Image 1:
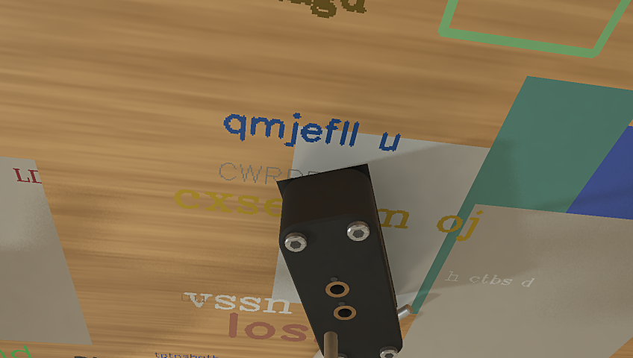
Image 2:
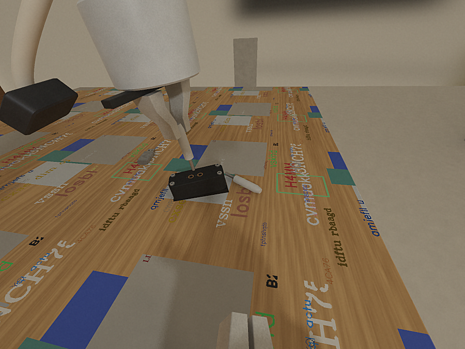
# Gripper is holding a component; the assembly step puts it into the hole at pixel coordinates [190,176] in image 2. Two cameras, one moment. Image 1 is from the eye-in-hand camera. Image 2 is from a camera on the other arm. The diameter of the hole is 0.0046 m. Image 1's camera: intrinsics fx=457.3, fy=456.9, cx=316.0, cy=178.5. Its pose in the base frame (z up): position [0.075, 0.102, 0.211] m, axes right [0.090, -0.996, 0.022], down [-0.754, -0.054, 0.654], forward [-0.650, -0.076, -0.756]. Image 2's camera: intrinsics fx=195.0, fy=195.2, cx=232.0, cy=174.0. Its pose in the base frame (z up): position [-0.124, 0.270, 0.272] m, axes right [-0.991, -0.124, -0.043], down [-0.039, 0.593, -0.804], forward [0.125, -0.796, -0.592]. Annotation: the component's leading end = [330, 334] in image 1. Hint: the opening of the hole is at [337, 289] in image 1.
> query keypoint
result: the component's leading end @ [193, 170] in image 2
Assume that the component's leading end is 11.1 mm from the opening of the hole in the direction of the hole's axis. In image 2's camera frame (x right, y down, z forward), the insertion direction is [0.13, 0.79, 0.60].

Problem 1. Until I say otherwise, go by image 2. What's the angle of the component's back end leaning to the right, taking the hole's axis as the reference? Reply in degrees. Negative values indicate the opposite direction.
-2.1
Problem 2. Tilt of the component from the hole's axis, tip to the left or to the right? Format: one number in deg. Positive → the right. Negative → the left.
2.1
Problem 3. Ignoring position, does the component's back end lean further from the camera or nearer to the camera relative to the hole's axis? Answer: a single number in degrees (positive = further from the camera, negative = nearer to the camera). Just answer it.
-0.1
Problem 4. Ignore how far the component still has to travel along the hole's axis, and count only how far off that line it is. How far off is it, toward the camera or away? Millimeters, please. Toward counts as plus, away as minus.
+5 mm
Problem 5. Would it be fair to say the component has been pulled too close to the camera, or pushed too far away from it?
pulled
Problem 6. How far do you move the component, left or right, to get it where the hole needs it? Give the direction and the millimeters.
6 mm left
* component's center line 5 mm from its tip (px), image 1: [330, 348]
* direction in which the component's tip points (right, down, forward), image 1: [0.01, -0.56, 0.83]
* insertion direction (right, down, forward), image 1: [0.00, -0.58, 0.81]
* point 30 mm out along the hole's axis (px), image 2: [184, 156]
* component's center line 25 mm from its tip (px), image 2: [187, 152]
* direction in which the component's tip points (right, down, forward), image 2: [0.17, 0.77, 0.61]
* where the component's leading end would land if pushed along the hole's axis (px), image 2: [196, 177]
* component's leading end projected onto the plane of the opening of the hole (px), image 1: [329, 304]
